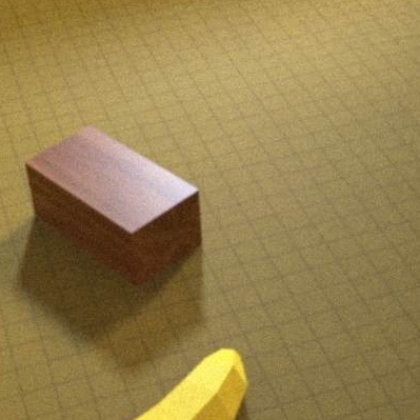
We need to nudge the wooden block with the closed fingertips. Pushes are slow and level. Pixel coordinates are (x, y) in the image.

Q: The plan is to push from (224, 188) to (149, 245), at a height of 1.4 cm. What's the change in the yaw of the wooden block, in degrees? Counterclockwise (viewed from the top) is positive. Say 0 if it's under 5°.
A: -40

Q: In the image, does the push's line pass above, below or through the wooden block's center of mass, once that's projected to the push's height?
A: Below it

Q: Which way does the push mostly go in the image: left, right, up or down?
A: left
